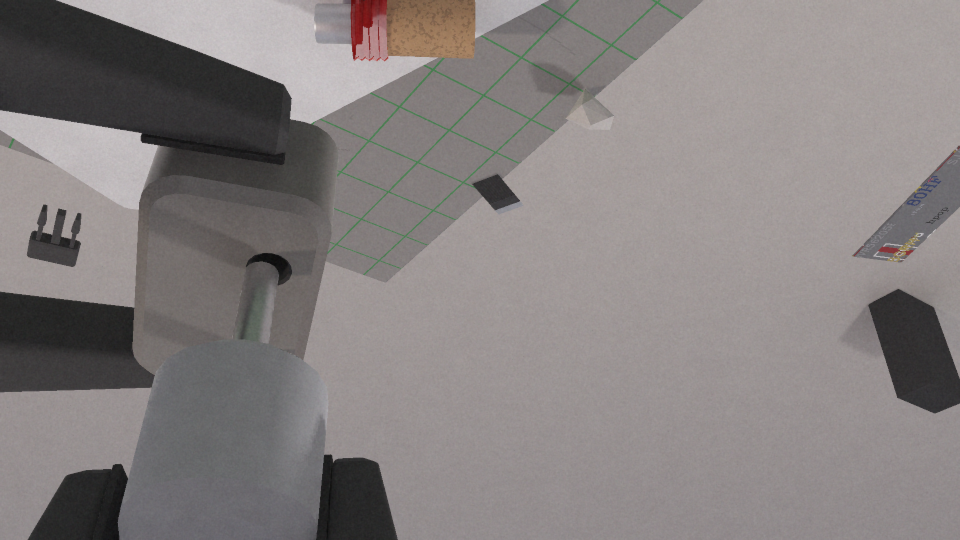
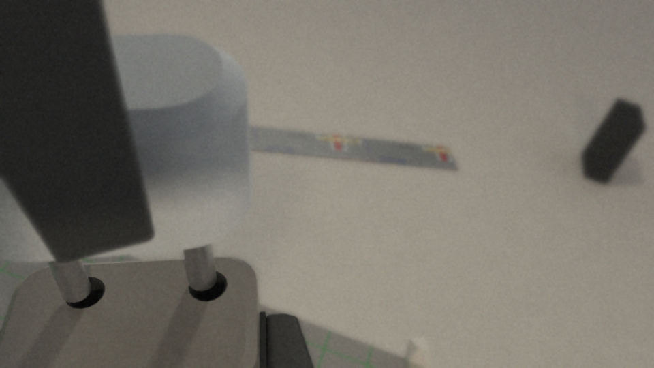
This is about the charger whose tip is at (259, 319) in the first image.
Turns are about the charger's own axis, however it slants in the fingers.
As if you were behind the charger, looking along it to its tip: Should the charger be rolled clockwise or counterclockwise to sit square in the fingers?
Counterclockwise
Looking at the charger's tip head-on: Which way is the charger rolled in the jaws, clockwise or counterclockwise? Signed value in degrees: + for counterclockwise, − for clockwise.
12
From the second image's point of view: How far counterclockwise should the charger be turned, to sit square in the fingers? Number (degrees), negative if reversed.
12
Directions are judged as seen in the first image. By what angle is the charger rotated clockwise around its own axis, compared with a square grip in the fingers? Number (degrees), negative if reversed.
12
